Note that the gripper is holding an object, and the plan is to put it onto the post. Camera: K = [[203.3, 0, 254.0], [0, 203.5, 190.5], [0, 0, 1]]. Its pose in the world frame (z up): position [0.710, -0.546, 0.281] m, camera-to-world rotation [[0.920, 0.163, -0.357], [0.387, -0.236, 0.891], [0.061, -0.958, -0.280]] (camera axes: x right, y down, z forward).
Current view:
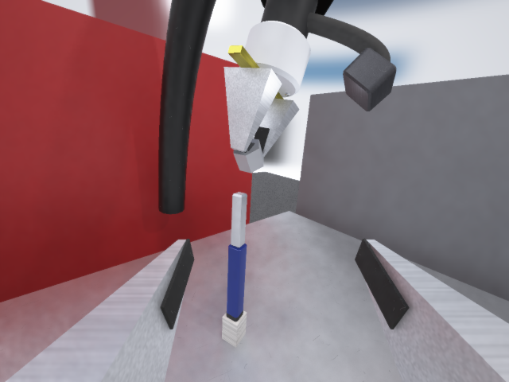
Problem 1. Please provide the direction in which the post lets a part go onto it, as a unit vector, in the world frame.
[0.00, 0.00, -1.00]

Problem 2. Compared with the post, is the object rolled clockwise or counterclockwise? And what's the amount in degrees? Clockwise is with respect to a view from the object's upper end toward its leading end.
4 deg clockwise

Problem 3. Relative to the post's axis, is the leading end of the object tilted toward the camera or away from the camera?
away

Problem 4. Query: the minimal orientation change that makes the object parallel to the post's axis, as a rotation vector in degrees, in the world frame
[-35, 4, 0]

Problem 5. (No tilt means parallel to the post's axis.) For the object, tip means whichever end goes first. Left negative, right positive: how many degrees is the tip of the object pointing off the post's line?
17°

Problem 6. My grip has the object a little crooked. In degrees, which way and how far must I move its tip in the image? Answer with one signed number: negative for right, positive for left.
17°

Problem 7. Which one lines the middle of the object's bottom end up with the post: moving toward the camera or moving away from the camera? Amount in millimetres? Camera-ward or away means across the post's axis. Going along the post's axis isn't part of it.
Hard to tell from this view: probably between 3.0 mm toward and 13.0 mm away. I'd look again from closer, or from another side.

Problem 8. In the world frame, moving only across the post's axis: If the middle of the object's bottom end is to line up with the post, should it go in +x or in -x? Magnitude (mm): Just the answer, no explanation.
14.8 mm -x

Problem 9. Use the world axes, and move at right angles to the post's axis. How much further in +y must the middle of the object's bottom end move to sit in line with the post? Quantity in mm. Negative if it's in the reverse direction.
5.3
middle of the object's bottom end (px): [251, 163]
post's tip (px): [239, 193]
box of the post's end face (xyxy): [233, 191, 246, 195]
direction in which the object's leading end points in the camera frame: [0.23, 0.66, 0.72]
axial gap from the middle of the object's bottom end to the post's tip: 36.0 mm
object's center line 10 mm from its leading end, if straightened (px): [252, 154]
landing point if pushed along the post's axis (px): [249, 196]
